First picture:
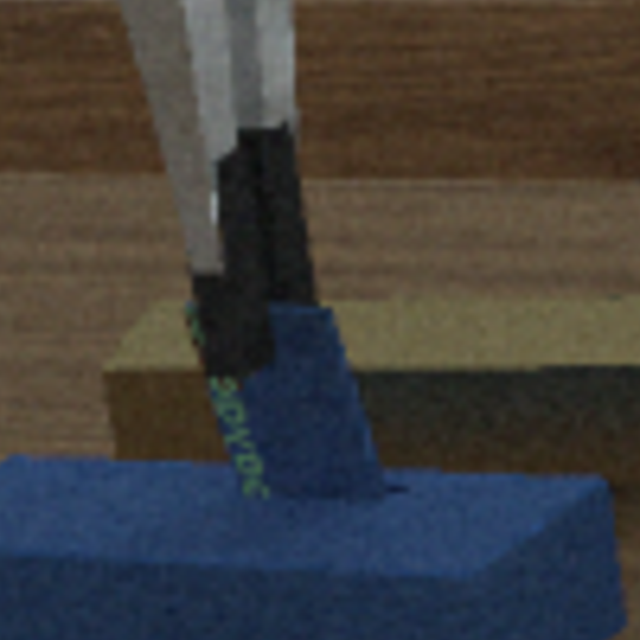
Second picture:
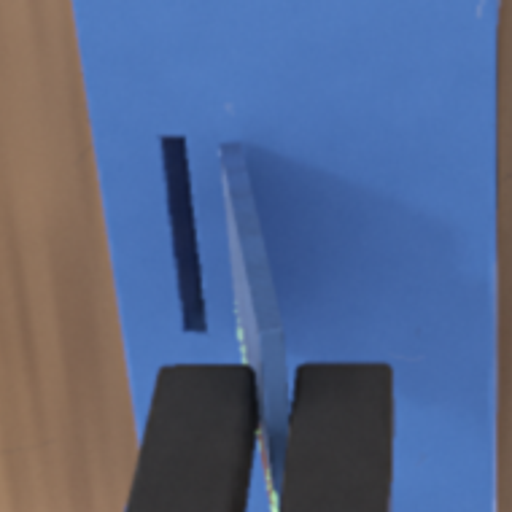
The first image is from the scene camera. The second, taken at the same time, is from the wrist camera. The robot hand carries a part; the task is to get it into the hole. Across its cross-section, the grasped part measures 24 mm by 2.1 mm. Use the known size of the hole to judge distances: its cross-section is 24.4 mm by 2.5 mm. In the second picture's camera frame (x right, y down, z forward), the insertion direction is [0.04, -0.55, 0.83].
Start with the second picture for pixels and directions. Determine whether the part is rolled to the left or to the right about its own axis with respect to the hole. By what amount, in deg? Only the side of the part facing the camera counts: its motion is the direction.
0°

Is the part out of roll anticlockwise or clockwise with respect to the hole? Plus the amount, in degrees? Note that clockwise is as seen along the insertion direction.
0°

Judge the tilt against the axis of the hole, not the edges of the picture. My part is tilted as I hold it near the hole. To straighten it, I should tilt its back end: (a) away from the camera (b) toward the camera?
a

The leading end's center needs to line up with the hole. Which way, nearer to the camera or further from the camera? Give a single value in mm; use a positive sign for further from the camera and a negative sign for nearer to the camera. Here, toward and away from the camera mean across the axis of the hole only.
1.8

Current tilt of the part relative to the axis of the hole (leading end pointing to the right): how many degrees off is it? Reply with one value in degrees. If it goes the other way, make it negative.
-14

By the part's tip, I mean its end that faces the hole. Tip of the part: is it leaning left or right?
Left.

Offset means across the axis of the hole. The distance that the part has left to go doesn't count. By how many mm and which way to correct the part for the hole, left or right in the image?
5.4 mm left

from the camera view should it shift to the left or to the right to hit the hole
to the left
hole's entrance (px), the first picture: (336, 485)
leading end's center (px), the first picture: (315, 495)
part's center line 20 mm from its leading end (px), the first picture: (278, 379)
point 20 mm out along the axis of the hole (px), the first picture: (317, 354)
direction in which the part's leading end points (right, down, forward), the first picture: [0.21, 0.88, 0.43]
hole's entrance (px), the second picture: (184, 239)
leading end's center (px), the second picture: (239, 242)
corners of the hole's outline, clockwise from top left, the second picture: (160, 137), (185, 137), (207, 333), (184, 333)
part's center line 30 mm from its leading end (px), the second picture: (277, 427)
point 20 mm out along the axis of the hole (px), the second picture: (147, 360)
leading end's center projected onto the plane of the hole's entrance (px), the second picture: (239, 239)
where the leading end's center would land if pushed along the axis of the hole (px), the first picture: (315, 498)

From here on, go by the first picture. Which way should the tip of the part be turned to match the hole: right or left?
Left

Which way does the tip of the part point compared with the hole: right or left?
Right
